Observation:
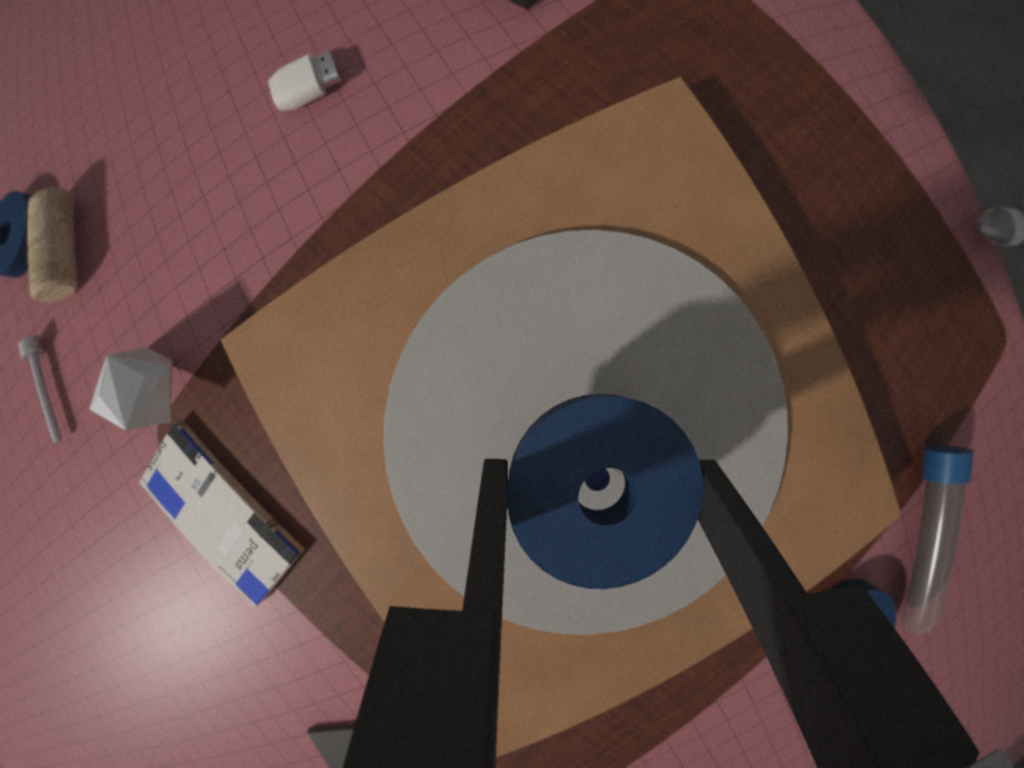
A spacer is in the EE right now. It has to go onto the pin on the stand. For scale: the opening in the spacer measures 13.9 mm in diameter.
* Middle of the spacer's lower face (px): [598, 483]
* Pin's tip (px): [597, 478]
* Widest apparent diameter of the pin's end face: 26 px
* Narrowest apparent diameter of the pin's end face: 24 px
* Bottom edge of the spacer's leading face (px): [595, 567]
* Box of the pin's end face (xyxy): [584, 466, 610, 491]
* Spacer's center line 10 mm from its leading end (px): [605, 492]
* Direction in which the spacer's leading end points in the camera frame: [0.00, -0.04, 1.00]
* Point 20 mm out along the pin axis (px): [610, 497]
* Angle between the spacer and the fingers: 17 degrees
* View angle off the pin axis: 15 degrees
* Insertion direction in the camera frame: [0.00, -0.04, 1.00]
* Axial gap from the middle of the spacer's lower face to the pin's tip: 2 mm
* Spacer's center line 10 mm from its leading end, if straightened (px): [604, 493]
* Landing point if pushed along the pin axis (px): [597, 481]
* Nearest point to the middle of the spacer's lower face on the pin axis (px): [598, 480]

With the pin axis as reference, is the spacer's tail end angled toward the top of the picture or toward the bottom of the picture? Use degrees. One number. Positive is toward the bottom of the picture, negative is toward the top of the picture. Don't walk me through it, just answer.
0

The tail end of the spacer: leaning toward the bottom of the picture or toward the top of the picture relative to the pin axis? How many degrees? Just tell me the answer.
0 degrees

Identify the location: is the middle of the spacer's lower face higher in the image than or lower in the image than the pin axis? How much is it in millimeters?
Lower, 1 mm

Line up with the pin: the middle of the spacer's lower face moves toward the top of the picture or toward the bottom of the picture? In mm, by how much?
Up, 1 mm

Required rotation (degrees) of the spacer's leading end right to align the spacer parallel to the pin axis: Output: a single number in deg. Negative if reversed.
0
